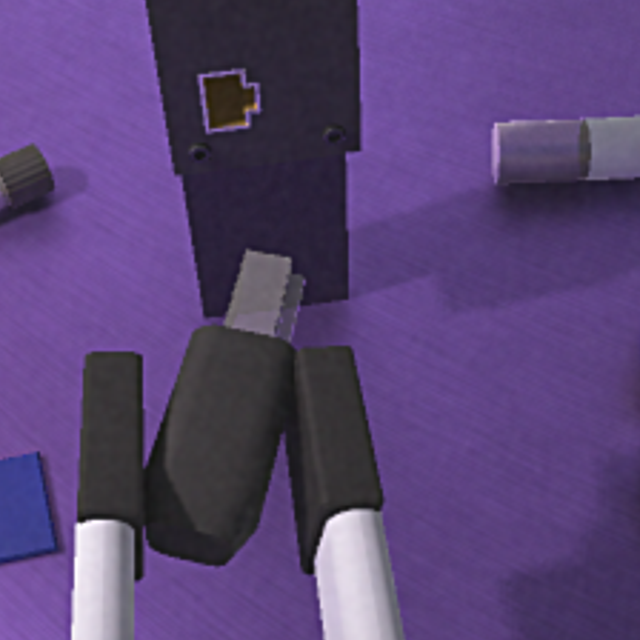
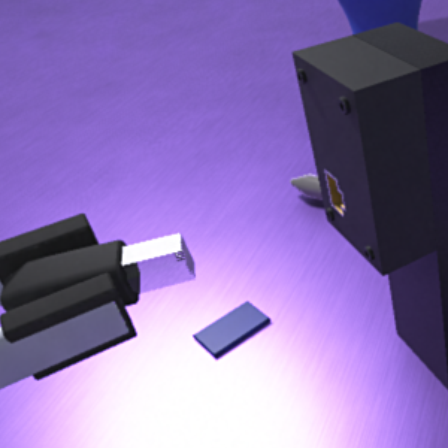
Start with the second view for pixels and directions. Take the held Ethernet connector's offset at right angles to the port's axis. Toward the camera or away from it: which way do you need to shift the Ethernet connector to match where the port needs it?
Away
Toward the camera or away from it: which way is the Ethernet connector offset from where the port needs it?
Toward
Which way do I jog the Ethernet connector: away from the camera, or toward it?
away
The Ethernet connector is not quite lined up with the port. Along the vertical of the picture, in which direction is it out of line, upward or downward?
Downward
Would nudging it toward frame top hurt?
No
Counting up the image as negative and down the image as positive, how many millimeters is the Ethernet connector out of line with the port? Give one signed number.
+1.2 mm
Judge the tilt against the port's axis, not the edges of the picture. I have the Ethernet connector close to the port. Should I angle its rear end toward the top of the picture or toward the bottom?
Bottom
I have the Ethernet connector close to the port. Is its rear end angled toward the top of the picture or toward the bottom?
Top
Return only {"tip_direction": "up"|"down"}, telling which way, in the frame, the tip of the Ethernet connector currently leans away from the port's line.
{"tip_direction": "down"}
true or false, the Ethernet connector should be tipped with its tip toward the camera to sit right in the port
false
